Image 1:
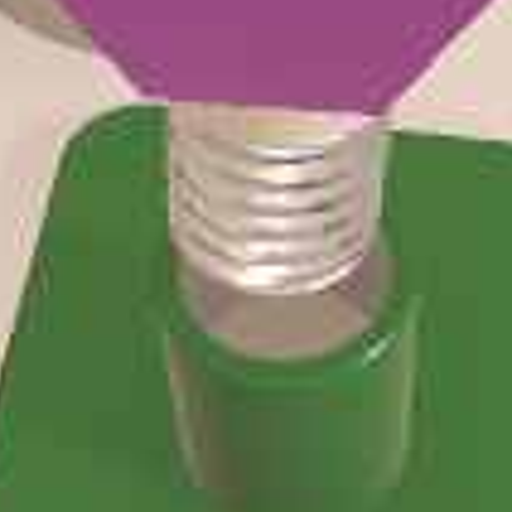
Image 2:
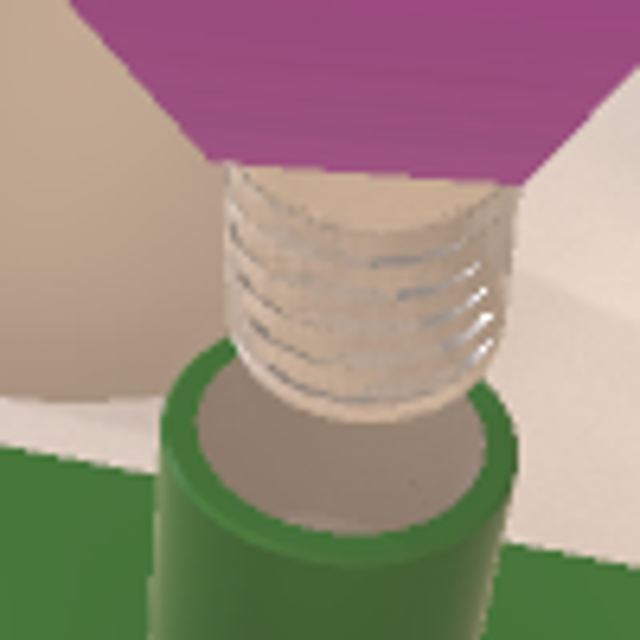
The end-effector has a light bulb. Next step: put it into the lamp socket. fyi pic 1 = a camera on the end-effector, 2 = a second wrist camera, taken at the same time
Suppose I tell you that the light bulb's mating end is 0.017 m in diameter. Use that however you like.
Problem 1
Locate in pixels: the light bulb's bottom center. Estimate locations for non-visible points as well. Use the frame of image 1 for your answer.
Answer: (273, 221)
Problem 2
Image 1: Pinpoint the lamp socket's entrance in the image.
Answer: (285, 267)
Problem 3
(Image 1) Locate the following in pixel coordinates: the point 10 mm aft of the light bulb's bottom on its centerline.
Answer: (278, 131)
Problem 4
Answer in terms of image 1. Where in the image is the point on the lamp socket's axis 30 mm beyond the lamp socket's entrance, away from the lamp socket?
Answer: (269, 23)
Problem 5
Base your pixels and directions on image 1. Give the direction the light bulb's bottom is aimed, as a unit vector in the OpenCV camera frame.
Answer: [-0.06, 0.59, 0.81]
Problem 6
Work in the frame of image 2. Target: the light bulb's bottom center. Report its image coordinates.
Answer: (365, 324)
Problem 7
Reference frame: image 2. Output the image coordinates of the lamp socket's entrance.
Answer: (342, 429)
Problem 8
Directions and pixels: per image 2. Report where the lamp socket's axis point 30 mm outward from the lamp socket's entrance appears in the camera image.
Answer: (398, 17)
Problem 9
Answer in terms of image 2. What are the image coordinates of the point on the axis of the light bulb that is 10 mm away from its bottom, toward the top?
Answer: (370, 204)
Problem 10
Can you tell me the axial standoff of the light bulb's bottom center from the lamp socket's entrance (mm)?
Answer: 8.0 mm
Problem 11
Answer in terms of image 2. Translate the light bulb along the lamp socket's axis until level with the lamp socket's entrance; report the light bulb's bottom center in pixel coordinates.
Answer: (352, 420)
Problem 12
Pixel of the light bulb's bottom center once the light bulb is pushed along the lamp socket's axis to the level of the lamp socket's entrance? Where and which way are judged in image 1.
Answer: (277, 276)
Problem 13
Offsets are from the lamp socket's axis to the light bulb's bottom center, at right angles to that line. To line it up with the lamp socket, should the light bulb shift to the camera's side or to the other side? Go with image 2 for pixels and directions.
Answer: the camera's side
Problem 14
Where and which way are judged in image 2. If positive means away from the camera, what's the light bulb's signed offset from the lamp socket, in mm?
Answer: +1.0 mm
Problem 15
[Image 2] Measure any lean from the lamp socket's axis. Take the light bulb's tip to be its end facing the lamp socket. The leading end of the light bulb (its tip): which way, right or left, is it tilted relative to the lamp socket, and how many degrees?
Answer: Right, 4°
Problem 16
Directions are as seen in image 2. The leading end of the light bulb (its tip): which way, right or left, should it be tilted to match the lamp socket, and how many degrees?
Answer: Left, 4°
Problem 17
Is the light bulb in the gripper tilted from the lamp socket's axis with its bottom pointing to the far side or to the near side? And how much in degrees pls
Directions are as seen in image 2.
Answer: Far side, 7°
